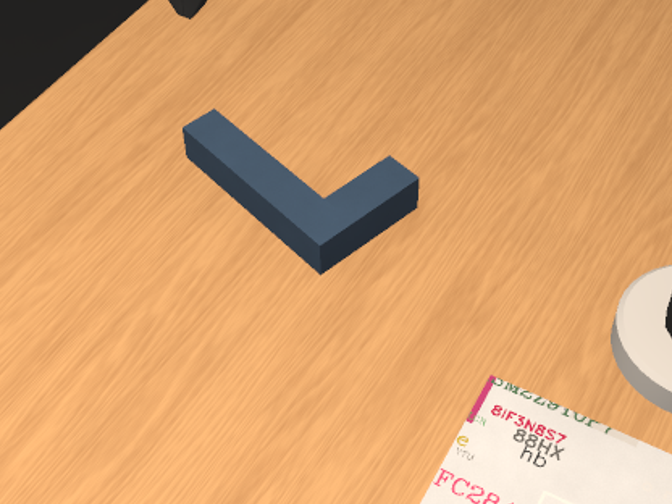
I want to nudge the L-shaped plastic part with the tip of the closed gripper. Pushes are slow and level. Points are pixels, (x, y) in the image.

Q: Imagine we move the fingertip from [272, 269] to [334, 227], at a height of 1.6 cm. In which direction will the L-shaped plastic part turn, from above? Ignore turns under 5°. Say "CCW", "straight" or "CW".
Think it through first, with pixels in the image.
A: In the image, it goes mostly right.
The center of mass is at [295, 192].
The push's line passes below the center of mass.
Pushing right, below the center of mass, turns it counterclockwise.
Answer: CCW
